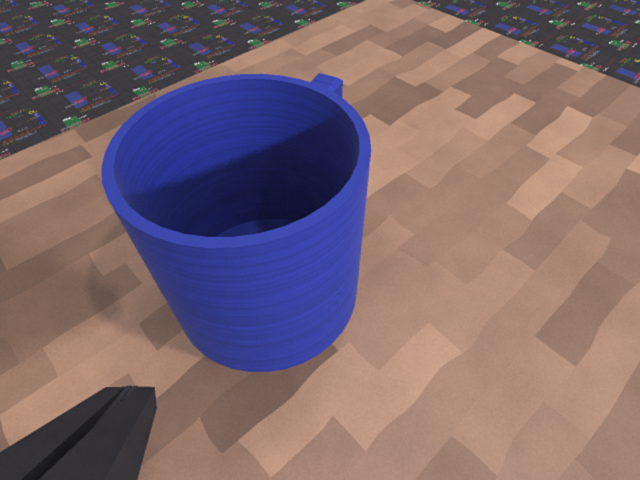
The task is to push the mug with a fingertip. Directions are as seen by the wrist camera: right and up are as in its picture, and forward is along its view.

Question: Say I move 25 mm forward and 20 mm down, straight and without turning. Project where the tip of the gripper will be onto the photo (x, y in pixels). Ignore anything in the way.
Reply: (166, 425)

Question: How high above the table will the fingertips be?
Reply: 9 mm

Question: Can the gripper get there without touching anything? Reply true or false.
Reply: true
